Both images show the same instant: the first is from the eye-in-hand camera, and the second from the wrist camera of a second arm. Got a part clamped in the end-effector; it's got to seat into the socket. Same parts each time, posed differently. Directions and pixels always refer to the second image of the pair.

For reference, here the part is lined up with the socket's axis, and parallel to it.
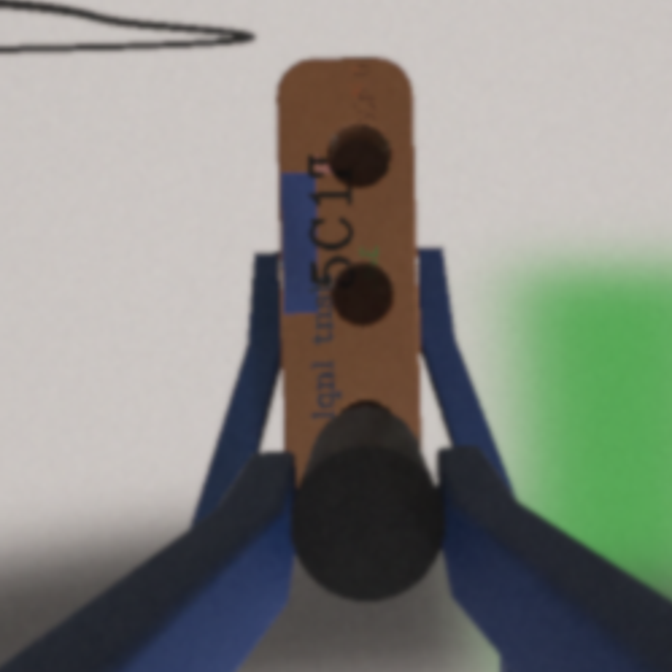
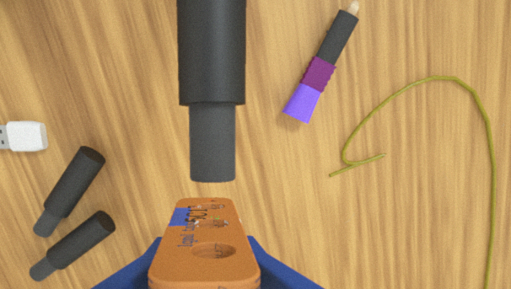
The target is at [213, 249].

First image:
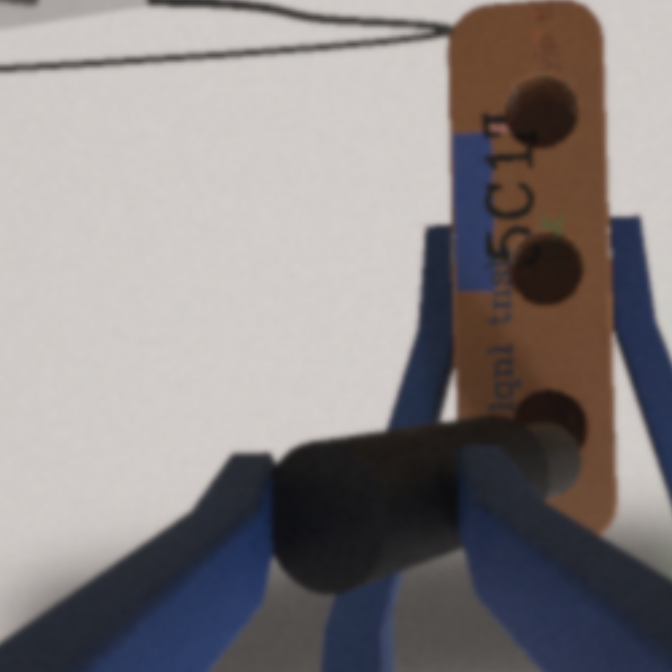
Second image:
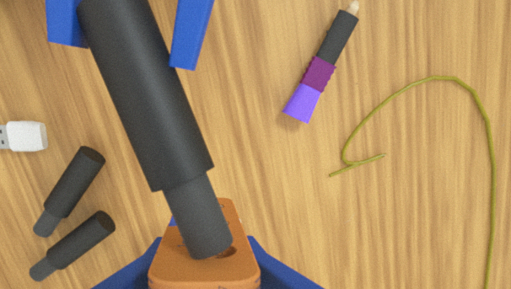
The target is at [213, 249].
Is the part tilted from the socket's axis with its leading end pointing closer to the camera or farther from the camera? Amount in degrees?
1 degree closer
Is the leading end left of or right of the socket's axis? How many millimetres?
0 mm
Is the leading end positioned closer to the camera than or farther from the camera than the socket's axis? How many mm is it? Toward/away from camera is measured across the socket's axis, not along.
5 mm closer
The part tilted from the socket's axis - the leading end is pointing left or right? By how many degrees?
21 degrees right
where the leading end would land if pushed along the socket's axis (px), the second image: [212, 256]

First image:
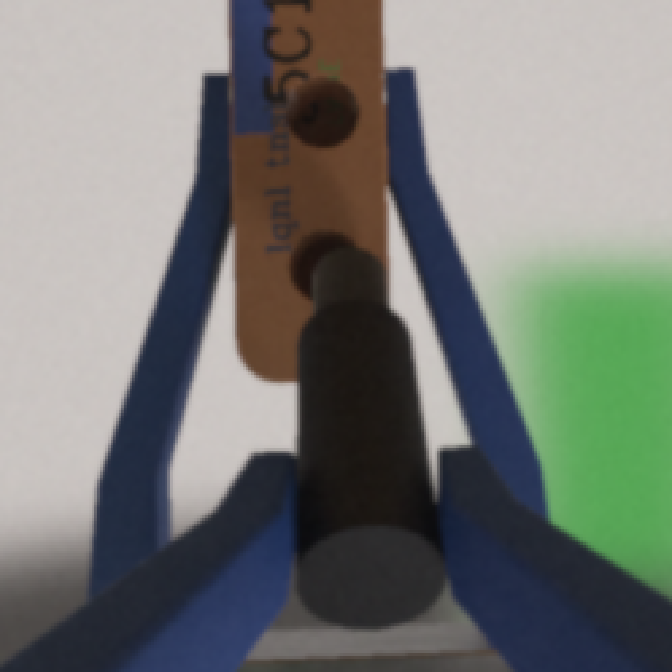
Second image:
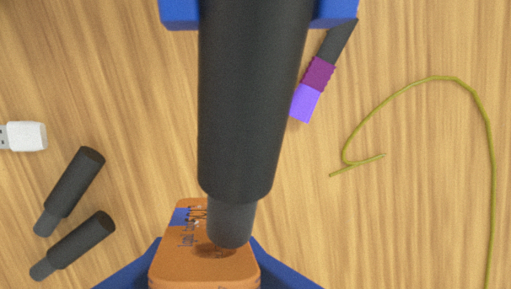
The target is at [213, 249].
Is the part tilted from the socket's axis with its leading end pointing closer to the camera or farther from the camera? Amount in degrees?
34 degrees farther
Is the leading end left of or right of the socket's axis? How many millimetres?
4 mm right
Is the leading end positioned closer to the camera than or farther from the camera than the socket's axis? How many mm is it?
2 mm closer
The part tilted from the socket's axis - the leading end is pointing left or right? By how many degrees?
3 degrees left
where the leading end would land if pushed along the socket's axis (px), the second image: [228, 252]

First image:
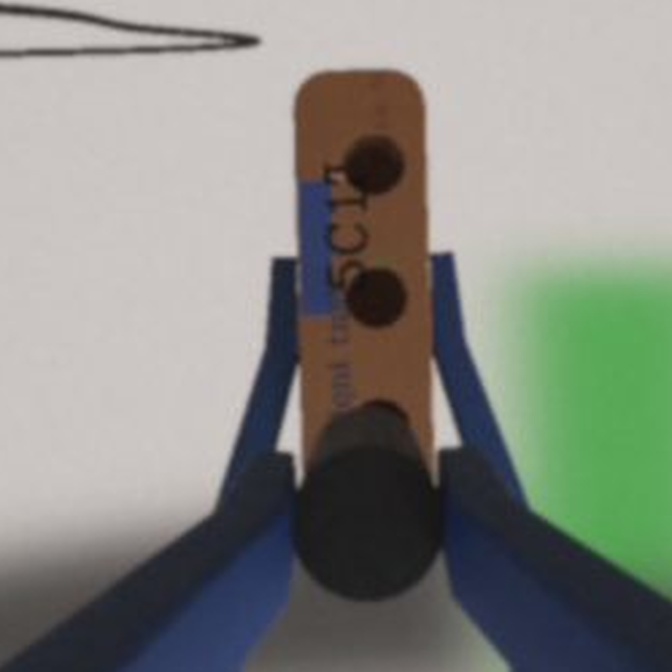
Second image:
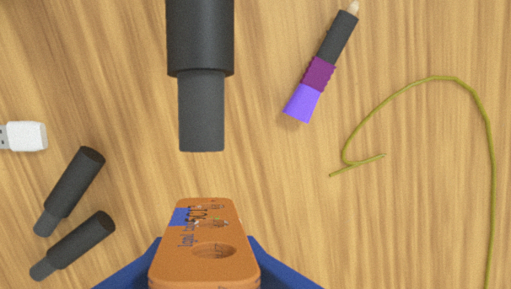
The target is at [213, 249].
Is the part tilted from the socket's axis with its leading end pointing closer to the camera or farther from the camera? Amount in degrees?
0 degrees
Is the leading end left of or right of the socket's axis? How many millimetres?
3 mm left
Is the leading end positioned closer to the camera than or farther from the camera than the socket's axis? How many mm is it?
1 mm farther
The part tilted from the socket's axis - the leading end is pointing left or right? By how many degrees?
0 degrees
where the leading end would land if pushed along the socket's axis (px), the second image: [202, 248]

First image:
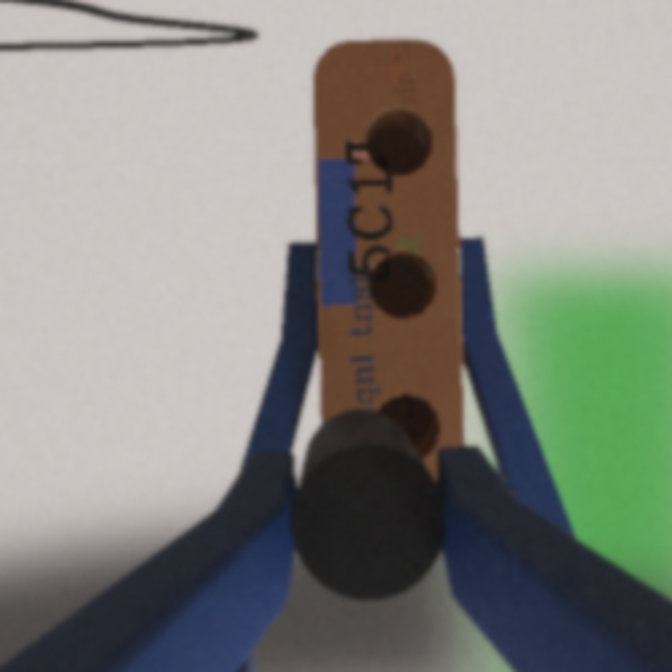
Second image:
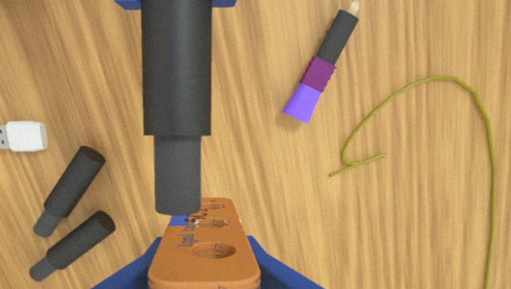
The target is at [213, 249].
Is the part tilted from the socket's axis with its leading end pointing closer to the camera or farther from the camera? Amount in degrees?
0 degrees
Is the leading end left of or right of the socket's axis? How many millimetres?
9 mm left
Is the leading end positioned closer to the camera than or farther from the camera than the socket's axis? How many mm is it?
2 mm closer
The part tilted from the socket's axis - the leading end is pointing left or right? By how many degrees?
1 degree left
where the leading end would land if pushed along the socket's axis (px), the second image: [179, 252]
